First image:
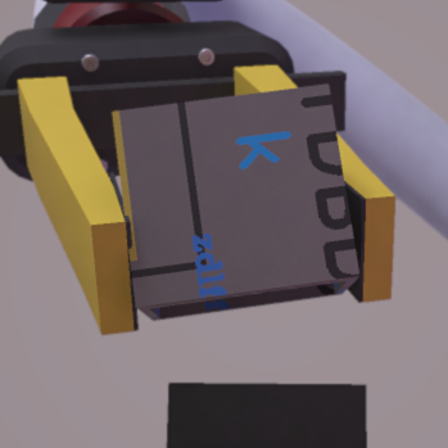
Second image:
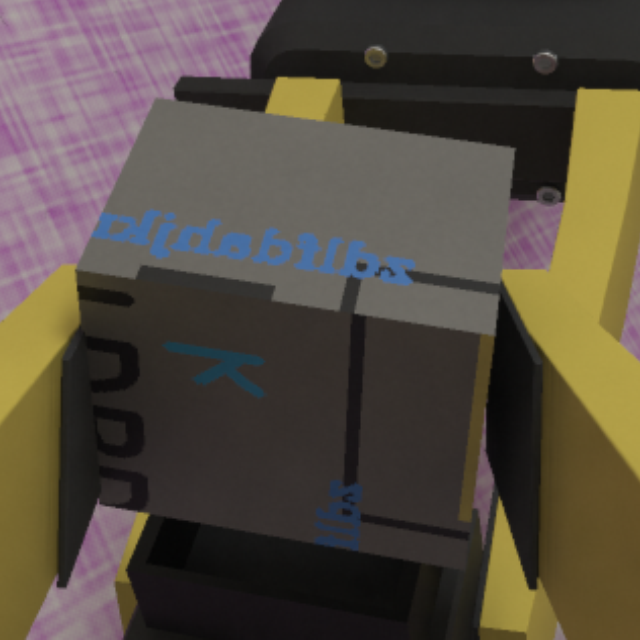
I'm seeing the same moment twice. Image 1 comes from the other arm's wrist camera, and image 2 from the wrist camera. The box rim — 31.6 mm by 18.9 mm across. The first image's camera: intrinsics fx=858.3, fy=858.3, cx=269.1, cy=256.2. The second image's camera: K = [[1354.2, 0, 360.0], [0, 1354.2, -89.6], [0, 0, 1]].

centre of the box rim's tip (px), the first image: (270, 385)
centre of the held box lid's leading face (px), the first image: (248, 301)
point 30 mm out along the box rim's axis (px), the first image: (272, 214)
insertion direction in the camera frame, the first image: [-0.01, 0.98, -0.19]
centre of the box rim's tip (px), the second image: (288, 515)
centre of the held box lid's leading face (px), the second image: (303, 437)
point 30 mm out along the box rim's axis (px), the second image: (242, 332)
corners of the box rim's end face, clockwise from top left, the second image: (187, 423), (444, 462), (407, 623), (125, 570)
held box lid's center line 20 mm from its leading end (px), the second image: (306, 303)
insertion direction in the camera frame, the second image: [0.12, 0.84, 0.53]
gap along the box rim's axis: 15 mm
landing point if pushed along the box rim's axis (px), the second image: (322, 521)
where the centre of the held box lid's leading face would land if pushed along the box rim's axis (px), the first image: (247, 385)
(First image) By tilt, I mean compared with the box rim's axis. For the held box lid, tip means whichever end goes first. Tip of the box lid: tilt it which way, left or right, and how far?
9° to the left
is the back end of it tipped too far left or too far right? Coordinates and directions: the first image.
left
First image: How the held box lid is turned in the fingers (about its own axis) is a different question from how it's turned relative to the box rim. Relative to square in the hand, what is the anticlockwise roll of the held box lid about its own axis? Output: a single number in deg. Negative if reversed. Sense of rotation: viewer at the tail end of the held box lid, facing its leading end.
-11
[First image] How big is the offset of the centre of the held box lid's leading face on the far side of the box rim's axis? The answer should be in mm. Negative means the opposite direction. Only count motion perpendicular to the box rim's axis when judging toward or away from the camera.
0
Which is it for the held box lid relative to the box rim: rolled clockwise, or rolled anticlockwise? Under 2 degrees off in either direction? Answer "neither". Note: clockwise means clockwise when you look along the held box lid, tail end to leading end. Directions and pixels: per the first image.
anticlockwise
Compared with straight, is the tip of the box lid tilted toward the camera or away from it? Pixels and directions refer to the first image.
The tip is tilted 2° away from the camera.
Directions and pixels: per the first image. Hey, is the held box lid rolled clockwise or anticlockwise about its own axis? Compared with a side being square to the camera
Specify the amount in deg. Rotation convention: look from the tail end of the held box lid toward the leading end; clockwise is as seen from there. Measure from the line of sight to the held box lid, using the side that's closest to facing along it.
1 degree anticlockwise
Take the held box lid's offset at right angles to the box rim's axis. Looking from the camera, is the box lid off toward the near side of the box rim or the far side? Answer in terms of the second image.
Near side
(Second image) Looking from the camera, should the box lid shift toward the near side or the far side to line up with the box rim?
Far side
